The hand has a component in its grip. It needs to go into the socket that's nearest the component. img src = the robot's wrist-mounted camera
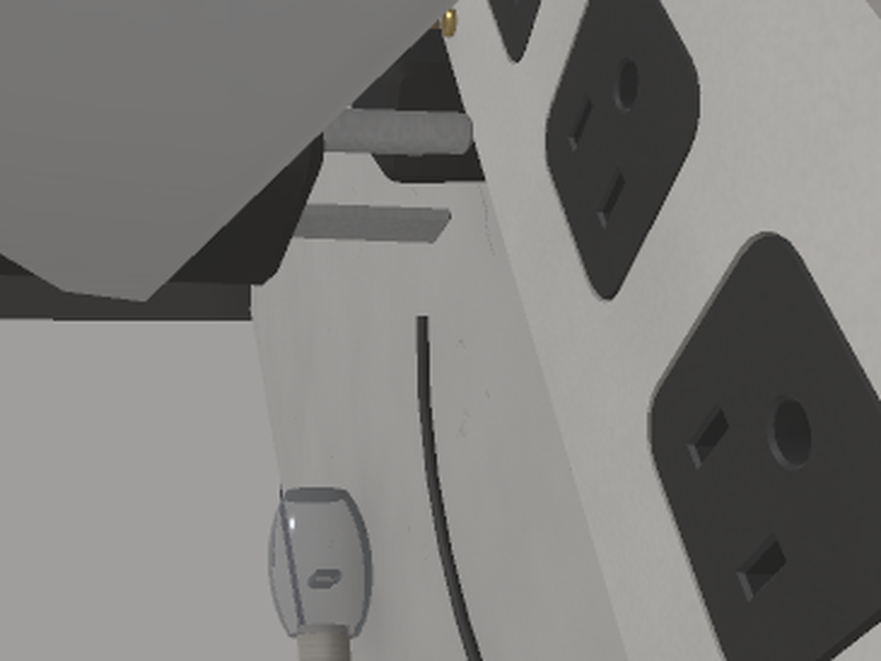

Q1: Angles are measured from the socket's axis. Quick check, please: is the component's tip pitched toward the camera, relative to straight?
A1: No
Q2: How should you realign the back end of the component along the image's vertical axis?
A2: Tilt it down
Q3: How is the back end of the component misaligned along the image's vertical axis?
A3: Tilted up
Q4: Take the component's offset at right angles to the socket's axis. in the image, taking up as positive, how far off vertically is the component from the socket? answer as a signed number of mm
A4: -3.9 mm
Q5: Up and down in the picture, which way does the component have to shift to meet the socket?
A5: Up
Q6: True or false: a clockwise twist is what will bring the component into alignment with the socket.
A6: False
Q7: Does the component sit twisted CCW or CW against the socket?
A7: It sits twisted 15.6° CW.
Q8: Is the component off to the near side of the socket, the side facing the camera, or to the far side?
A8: far
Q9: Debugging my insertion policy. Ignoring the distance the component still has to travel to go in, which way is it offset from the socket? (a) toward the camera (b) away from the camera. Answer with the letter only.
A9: b
